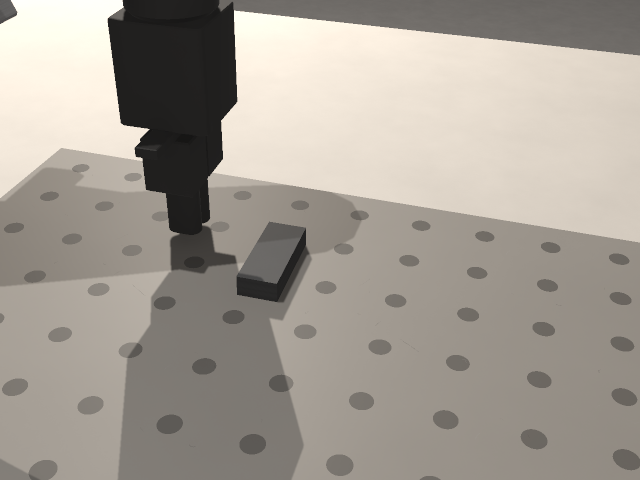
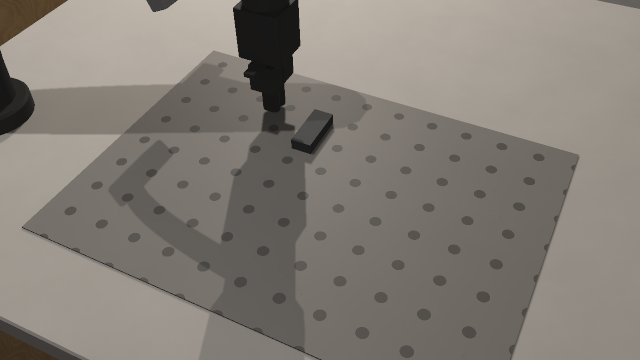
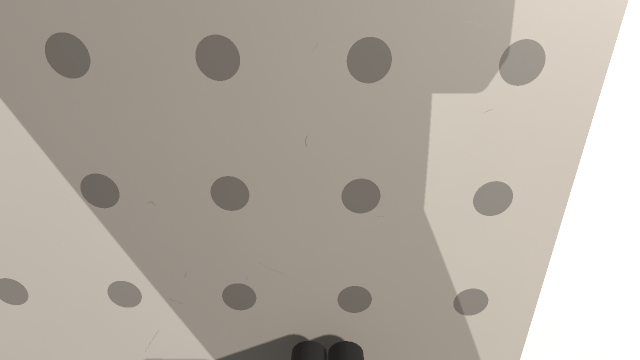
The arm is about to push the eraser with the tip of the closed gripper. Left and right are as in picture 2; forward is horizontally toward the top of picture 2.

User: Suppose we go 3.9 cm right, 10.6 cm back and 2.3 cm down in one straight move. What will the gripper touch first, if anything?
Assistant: The table
